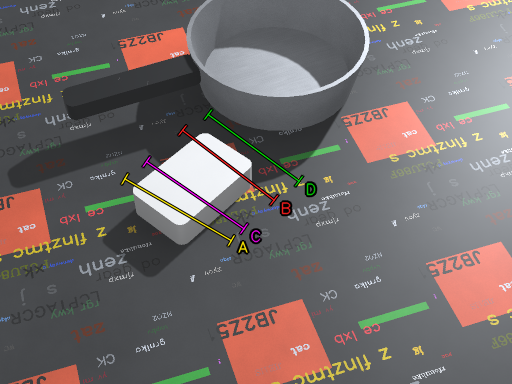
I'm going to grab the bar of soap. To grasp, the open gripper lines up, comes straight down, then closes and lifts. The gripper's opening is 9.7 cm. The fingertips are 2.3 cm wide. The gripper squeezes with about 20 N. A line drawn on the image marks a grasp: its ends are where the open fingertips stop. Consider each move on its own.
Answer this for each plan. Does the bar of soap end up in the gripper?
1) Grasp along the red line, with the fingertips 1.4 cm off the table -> Yes.
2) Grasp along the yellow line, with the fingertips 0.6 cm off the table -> Yes.
